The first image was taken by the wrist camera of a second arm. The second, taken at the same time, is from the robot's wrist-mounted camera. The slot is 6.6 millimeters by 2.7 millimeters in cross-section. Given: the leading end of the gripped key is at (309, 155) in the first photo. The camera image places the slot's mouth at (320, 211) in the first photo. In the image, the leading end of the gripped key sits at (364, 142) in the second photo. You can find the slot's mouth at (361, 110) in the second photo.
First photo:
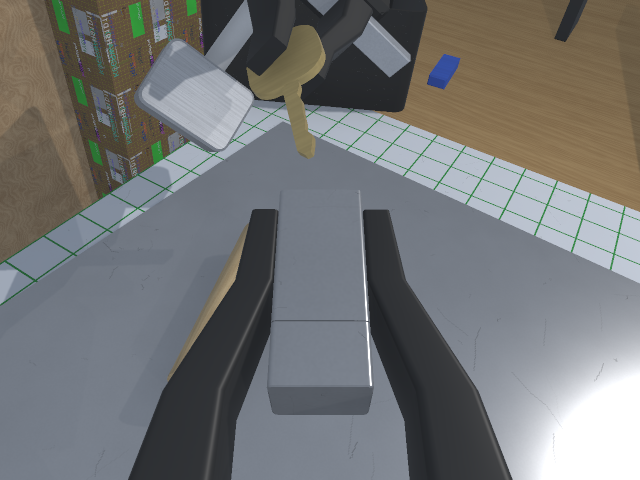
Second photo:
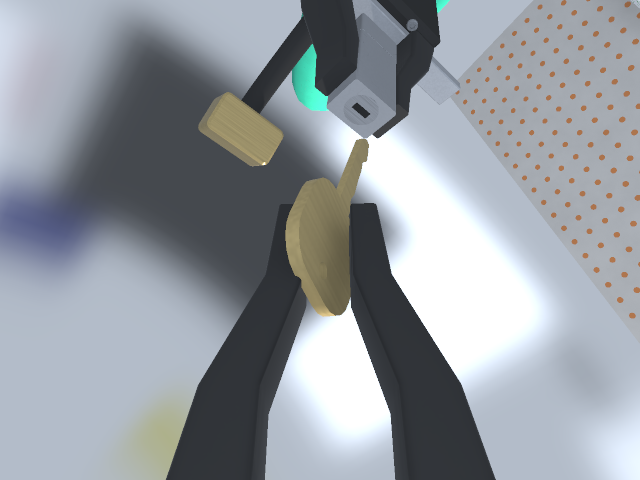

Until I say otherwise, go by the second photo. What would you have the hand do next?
Swing the gripped key's back end 9 deg right and 7 deg away from the camera, pivoting on its leading end. Roll it 25 deg counterclockwise, as seen from its back end. Move the gripped key 1.9 mm left and 7.1 mm away from the camera. Then slide it straight in.
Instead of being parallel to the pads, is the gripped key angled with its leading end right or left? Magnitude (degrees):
Right, 14 deg
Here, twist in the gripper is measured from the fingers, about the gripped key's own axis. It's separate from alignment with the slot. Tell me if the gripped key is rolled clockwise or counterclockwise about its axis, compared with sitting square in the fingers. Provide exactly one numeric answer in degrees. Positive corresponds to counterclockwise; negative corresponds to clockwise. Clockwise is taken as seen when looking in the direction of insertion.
22
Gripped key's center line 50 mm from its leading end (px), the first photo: (283, 57)
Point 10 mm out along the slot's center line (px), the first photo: (320, 181)
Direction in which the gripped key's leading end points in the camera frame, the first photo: [0.19, 0.78, -0.59]
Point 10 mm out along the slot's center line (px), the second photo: (359, 128)
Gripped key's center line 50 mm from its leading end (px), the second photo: (323, 254)
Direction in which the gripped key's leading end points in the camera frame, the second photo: [0.25, -0.64, 0.73]
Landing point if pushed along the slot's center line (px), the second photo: (368, 92)
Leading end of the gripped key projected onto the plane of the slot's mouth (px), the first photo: (308, 227)
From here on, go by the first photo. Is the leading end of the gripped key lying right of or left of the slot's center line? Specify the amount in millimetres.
Left, 3.1 mm
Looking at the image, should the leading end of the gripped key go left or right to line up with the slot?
Right
